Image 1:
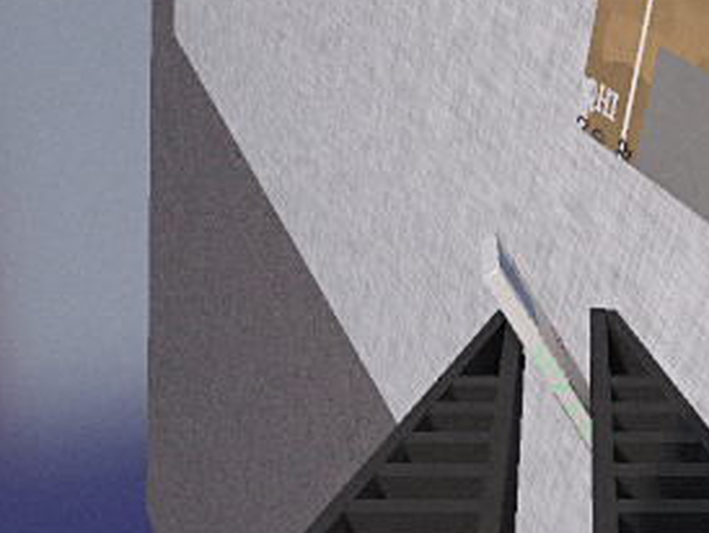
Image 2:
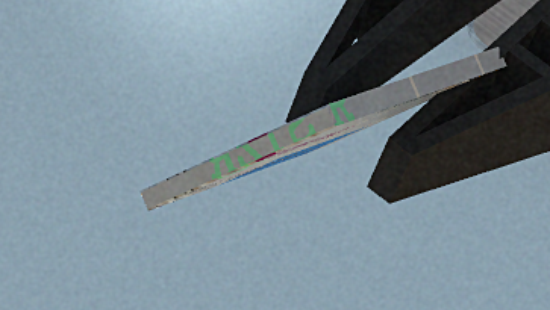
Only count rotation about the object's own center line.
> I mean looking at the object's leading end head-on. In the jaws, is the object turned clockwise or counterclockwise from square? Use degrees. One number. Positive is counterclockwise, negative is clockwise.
-31
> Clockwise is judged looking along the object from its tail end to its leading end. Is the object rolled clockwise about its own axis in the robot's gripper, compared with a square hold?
no
